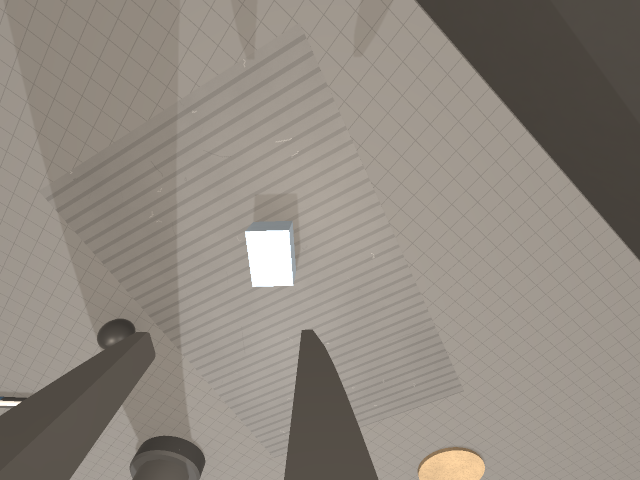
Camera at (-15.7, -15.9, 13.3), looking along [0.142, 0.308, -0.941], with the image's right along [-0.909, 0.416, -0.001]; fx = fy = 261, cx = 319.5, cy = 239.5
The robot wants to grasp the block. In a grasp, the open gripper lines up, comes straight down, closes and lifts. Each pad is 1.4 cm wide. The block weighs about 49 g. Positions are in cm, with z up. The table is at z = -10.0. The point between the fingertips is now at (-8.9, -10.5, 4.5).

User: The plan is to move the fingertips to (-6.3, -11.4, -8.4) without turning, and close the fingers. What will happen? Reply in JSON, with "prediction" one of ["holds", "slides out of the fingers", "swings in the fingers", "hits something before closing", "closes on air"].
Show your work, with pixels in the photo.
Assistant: Open fingertips: (209, 242) and (280, 241)
Their height above the table: 1.6 cm
Way in: a finger hits the block at (278, 240).
Answer: {"prediction": "hits something before closing"}
